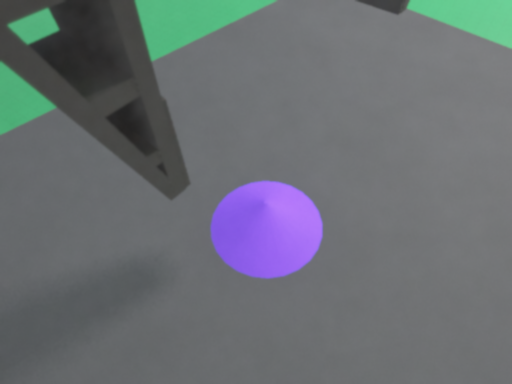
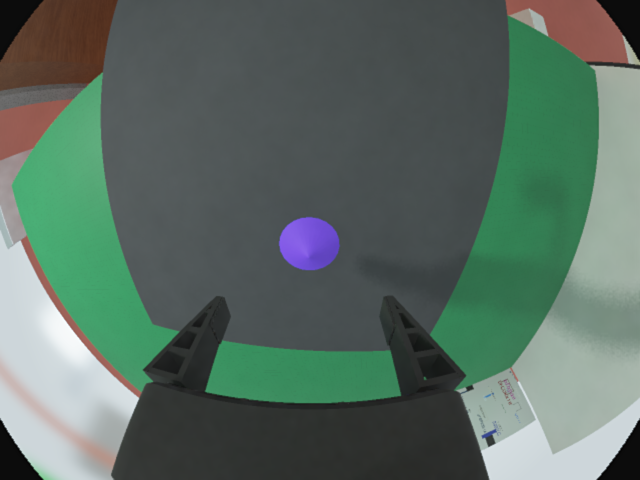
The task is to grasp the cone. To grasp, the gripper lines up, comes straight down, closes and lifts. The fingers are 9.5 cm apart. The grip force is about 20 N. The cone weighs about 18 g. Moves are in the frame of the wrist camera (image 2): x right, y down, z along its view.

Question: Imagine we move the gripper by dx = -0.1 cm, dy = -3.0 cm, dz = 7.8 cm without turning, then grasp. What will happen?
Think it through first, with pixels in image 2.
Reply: Open fingertips: (257, 252) and (359, 251)
Their height above the table: 1.4 cm
Way in: clear.
The fingers overlap it by 0.7 cm from their tips.
They meet a corner or a slope.
That's too steep for friction to hold.
Answer: It slips out of the fingers as they lift.

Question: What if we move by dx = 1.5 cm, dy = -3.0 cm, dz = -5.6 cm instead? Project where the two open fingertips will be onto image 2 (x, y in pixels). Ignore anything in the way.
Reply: (201, 271) and (456, 267)

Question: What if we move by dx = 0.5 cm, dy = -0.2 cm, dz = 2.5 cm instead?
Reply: (247, 295) and (379, 294)

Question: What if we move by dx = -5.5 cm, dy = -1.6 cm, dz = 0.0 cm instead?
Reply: (159, 277) and (289, 282)

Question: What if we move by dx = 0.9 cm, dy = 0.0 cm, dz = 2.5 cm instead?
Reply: (252, 297) and (383, 296)
